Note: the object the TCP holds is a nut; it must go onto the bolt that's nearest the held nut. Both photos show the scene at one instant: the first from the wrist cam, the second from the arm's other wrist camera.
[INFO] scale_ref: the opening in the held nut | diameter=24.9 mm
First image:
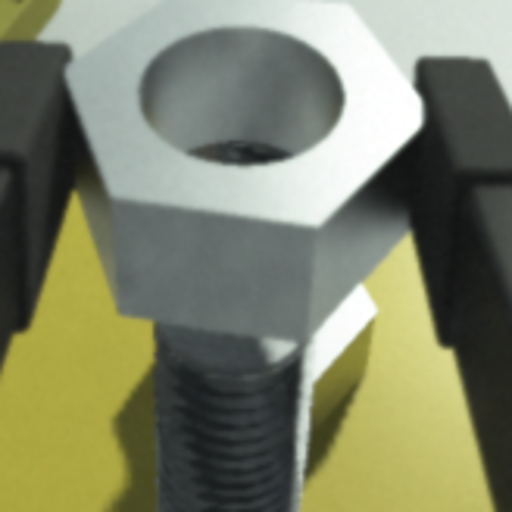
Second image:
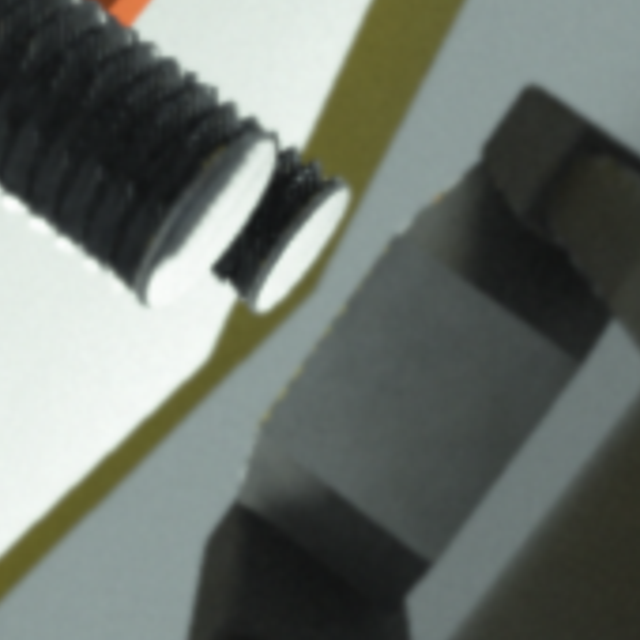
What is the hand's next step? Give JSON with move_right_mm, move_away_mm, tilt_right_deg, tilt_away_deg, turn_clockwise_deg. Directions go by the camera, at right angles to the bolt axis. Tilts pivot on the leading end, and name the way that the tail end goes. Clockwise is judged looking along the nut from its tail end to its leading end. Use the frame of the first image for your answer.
{"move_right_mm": 0.0, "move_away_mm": 0.0, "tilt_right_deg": 0, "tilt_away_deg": 0, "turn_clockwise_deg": 0}
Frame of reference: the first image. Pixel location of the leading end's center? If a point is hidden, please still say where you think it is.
(238, 208)
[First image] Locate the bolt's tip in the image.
(235, 302)
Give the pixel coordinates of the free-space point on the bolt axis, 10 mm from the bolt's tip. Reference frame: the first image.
(237, 254)
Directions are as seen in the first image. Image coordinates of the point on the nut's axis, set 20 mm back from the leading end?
(242, 93)
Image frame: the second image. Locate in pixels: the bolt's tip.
(213, 225)
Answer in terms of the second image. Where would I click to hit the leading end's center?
(356, 329)
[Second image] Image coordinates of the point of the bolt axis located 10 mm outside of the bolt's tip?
(287, 279)
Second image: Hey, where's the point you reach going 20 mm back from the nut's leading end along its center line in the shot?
(512, 444)
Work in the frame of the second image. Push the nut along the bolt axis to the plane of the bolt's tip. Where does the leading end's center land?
(213, 224)
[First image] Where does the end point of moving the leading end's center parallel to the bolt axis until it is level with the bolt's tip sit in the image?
(235, 302)
